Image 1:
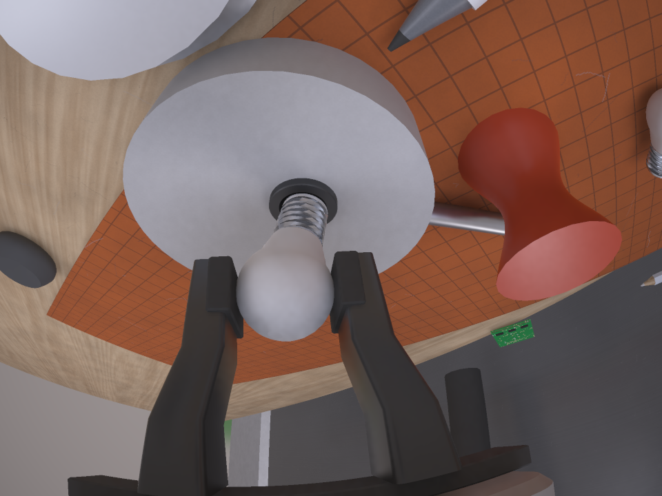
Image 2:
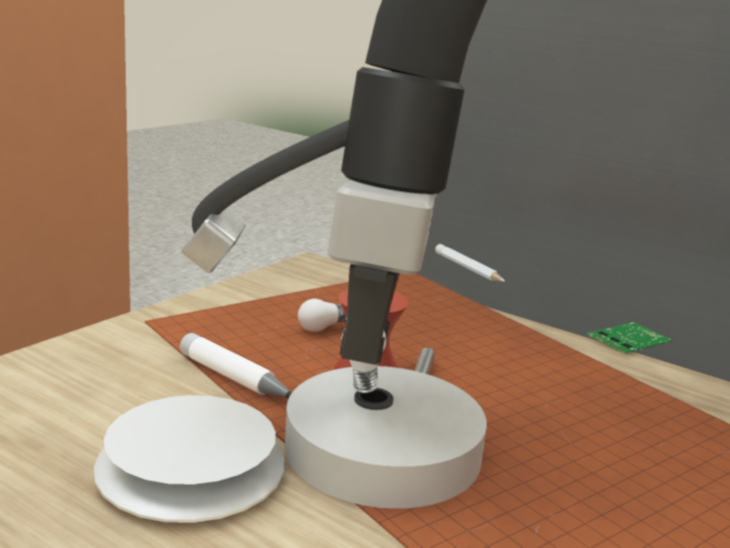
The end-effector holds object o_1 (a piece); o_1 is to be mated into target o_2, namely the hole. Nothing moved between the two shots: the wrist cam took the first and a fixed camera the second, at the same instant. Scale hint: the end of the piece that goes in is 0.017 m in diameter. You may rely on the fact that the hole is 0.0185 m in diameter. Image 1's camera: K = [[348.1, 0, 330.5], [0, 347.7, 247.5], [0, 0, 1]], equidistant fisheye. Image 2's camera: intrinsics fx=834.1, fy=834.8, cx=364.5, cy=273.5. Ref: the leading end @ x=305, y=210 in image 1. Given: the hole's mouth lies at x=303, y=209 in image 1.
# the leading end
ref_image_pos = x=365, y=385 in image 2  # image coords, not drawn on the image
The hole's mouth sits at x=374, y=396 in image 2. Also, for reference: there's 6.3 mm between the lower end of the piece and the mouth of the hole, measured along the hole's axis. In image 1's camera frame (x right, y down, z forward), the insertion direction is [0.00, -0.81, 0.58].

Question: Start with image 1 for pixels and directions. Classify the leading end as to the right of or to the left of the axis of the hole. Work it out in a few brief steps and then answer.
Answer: Leading end at x=305, y=210, hole at x=303, y=209
Gap along the axis ≈ 6.3 mm
Pushed straight in, it lands at x=305, y=197
Its miss has a component of 2.3 px to the right
Scale that way ≈ 2.67 px/mm
Offset = 2.3 / 2.67 = 0.9 mm
Answer: right

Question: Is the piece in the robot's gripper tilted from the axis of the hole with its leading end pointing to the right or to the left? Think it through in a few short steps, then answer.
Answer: Leading end at x=305, y=210
30 mm back along its center line: x=288, y=277
If it were straight, that would be at x=301, y=283
The difference has a component of 13.1 px to the left
At about 3.3 px/mm, that's 13.1 / 3.3 = 4.0 mm
Its tail end leans asin(4.0 / 30) = 8° that way, so its leading end points to the right
Answer: right

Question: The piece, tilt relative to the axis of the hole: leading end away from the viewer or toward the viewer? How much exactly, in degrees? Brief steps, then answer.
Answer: Leading end at x=305, y=210
30 mm back along its center line: x=288, y=277
If it were straight, that would be at x=301, y=283
The difference has a component of 4.5 px toward the viewer
At about 1.65 px/mm, that's 4.5 / 1.65 = 2.7 mm
Its tail end leans asin(2.7 / 30) = 5° that way, so its leading end points away from the viewer
Answer: away, 5°

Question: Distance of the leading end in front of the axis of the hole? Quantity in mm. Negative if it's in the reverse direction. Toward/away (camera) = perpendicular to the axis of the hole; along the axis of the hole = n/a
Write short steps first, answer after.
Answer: Image 1: leading end at x=305, y=210, hole at x=303, y=209
Image 2: leading end at x=365, y=385, hole at x=374, y=396
Let g be the gap along the axis, d the offset away from image 1's camera, and s the offset to the right in image 1
s ≈ 0.8 mm
In image 1 it looks 0.4 mm out along the axis: 0.74 g + 0.67 d = 0.4
In image 2 it looks -6.3 mm across the axis (right is positive): 1.0 d + 0.08 s = -6.3
Solving: g = 6.3 mm, d = -6.4 mm
Answer: 6.4
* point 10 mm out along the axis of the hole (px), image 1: x=301, y=229
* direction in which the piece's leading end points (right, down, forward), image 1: [0.12, -0.74, 0.66]
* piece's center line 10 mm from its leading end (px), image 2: x=364, y=373
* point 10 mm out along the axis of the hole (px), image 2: x=375, y=382
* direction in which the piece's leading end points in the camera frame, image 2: [0.03, 0.89, 0.45]
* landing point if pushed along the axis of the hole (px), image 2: x=364, y=394

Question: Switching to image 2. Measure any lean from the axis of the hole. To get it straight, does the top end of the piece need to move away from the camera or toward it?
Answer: Away

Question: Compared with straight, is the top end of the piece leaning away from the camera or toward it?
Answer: Toward

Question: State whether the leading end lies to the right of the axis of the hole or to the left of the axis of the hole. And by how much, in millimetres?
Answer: left, 6.3 mm

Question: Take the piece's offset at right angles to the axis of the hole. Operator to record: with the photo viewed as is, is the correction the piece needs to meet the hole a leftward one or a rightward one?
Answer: Rightward
